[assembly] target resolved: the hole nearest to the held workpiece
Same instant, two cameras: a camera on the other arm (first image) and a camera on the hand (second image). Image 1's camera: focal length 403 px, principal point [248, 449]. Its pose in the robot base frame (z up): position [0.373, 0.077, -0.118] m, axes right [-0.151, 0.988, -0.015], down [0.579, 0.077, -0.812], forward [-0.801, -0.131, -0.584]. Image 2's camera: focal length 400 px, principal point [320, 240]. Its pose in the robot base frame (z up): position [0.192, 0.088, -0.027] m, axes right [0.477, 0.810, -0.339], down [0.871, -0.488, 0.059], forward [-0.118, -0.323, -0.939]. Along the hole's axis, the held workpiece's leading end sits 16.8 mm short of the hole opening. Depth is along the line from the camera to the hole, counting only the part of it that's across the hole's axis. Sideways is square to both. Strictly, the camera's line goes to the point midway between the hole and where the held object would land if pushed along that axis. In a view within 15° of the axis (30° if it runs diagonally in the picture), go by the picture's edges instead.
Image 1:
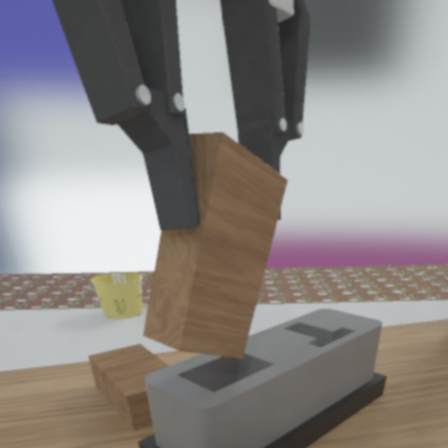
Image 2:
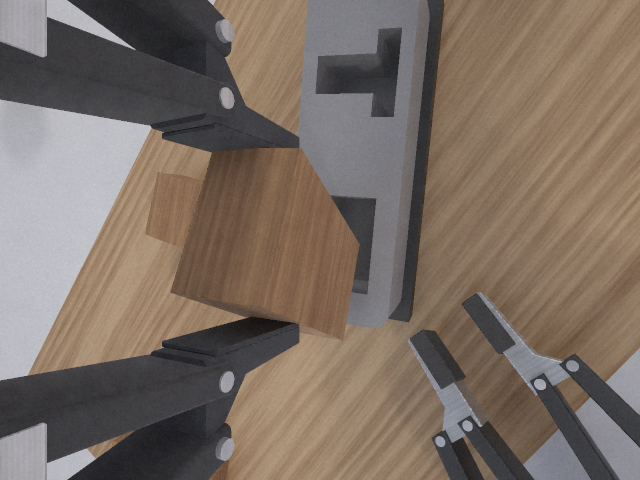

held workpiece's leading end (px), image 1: [194, 348]
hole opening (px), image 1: [226, 369]
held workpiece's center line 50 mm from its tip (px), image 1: [218, 237]
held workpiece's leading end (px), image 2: [322, 286]
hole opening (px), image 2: [341, 243]
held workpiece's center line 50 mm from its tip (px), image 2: [280, 254]
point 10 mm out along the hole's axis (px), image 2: [334, 245]
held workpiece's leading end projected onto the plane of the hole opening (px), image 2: [333, 280]
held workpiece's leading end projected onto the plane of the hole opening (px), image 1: [197, 379]

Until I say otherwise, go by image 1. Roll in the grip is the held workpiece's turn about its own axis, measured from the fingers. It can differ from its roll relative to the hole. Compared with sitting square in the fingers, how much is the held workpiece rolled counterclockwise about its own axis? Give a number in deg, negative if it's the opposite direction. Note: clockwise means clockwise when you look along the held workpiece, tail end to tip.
-5.7

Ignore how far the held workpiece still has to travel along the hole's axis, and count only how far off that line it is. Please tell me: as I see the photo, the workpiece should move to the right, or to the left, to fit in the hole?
To the right

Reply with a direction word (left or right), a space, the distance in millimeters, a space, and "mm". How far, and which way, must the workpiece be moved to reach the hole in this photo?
right 15 mm

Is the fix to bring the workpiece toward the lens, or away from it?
Away from the lens, 10 mm.

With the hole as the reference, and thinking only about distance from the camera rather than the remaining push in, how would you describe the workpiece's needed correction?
Further from the camera

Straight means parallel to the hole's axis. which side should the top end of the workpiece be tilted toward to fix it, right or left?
left

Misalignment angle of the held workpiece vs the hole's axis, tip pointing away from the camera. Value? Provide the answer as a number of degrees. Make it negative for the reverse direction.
-14.4

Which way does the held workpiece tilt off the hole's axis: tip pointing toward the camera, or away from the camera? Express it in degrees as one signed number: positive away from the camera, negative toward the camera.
-14.4

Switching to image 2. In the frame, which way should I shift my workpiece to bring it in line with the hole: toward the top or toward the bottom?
top

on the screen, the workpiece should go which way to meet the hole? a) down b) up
b
